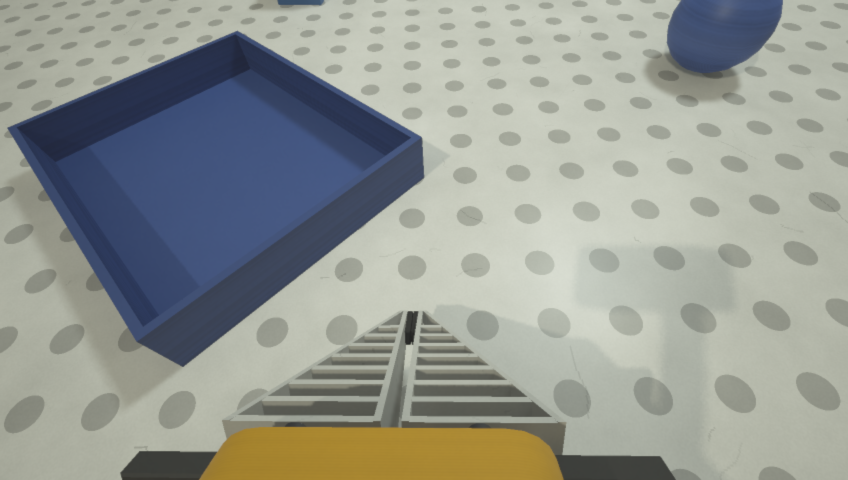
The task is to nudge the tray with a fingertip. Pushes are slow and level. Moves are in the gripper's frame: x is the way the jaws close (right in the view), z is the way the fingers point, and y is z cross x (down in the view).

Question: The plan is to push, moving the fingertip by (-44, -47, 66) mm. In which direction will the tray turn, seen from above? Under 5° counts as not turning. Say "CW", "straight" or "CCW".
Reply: CCW

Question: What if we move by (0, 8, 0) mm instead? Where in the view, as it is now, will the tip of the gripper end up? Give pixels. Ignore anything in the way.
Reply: (414, 336)

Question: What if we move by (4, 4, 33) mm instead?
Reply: (426, 287)
